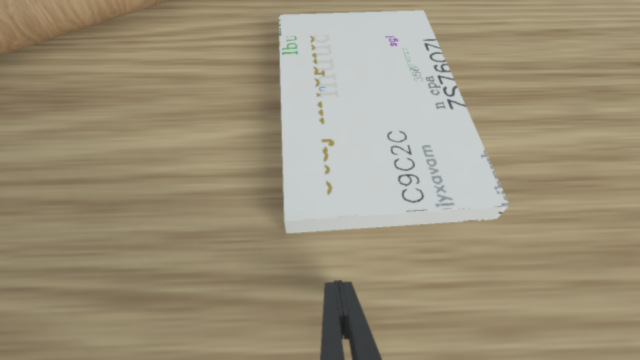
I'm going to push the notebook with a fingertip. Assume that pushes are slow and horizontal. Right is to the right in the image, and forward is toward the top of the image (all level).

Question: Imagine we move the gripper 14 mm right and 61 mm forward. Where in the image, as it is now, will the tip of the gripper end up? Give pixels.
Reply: (364, 157)

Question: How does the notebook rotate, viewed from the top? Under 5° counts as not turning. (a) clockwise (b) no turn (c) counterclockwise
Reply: b

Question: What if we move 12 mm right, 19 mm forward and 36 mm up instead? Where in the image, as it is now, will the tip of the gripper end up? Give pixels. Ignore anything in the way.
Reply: (381, 196)
